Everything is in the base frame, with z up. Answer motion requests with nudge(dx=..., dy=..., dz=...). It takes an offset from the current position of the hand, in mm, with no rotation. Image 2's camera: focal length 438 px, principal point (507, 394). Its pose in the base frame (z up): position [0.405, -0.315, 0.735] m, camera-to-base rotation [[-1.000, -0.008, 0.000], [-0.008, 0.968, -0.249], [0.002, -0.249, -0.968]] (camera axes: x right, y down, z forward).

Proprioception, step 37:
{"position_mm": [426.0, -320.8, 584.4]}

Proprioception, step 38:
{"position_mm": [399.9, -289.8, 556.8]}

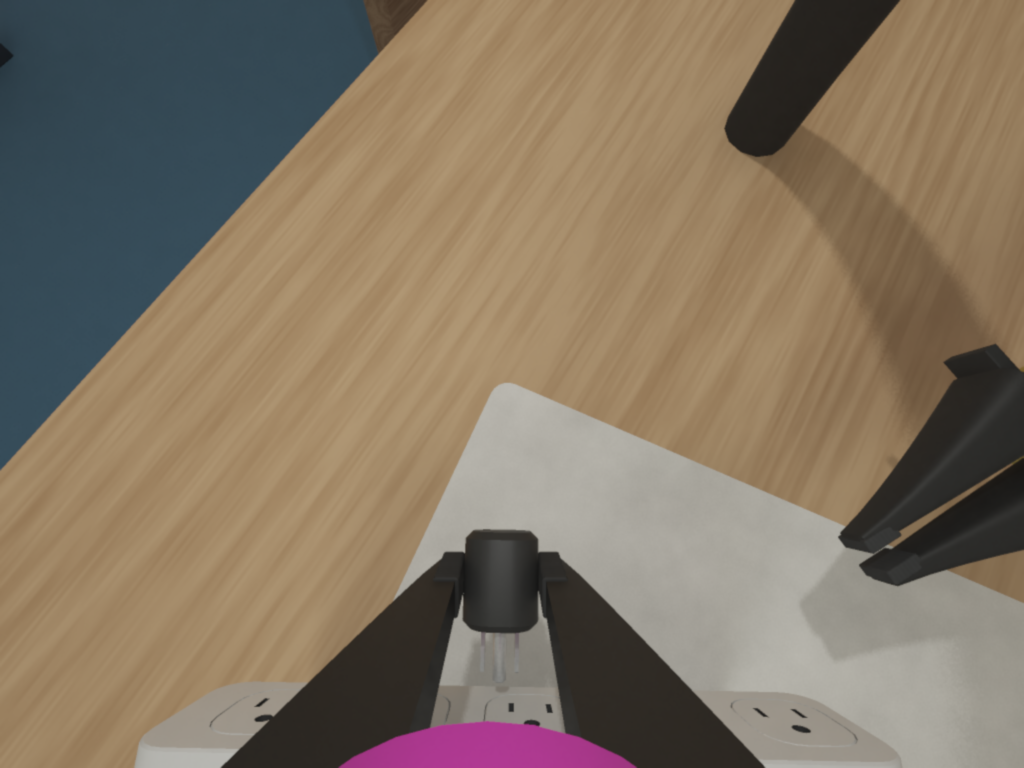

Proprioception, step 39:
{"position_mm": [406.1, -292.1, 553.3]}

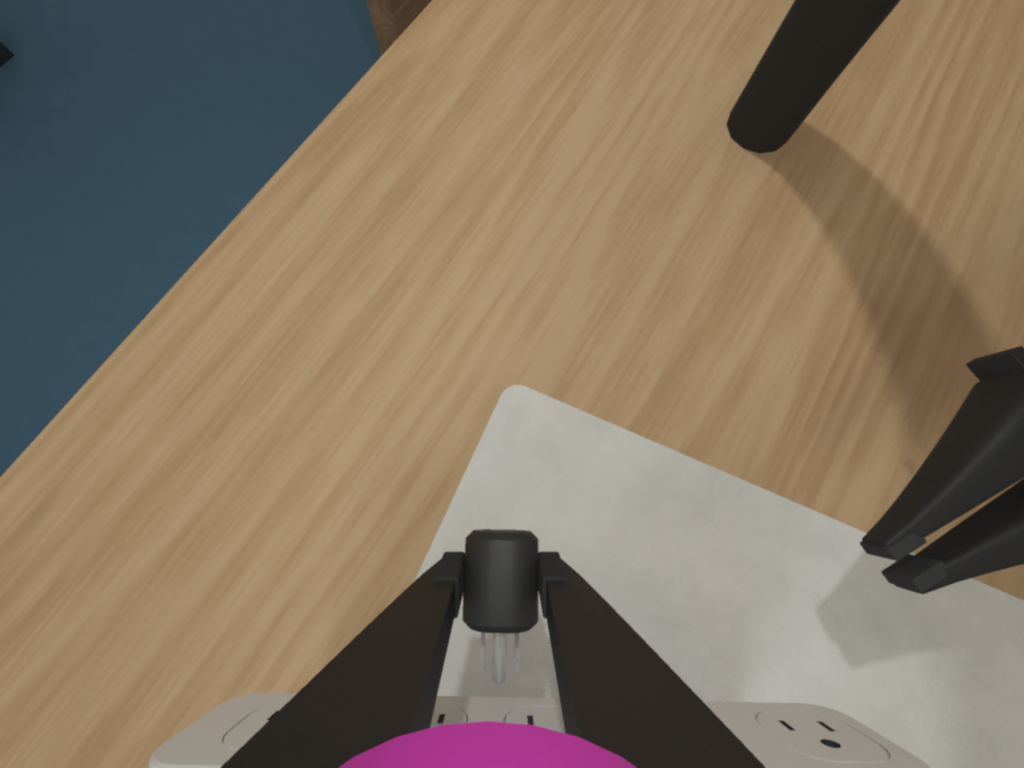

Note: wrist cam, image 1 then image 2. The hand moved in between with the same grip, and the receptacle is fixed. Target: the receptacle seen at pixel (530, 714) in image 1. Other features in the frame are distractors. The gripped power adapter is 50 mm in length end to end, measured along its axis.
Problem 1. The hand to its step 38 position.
nudge(dx=-6.2, dy=2.3, dz=3.5)
